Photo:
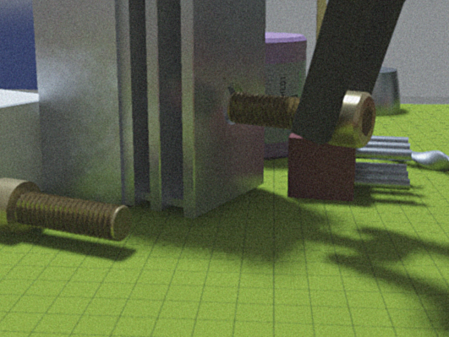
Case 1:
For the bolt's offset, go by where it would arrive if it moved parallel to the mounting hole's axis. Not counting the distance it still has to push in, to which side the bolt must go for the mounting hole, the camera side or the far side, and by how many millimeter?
To the far side, 7.2 mm.

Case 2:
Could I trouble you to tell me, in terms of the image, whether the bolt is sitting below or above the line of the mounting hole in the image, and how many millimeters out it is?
Below, 1.4 mm
